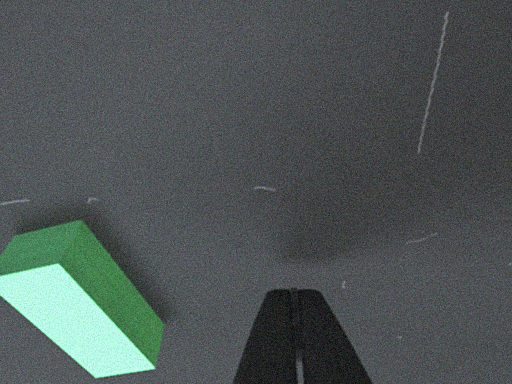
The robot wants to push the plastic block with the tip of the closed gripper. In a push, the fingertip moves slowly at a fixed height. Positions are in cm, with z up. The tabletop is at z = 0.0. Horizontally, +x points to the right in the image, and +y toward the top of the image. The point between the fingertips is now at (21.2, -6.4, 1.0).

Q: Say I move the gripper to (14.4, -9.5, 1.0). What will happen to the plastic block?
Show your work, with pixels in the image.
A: The push goes from (293, 294) to (80, 352).
In the image, it goes mostly left.
The center of mass is at (89, 306). Projected to the push's height, it's at (87, 312).
The push's line passes below the center of mass.
Pushing left, below the center of mass, turns it clockwise.
Answer: It slides, and turns clockwise by about 55° (seen from above).
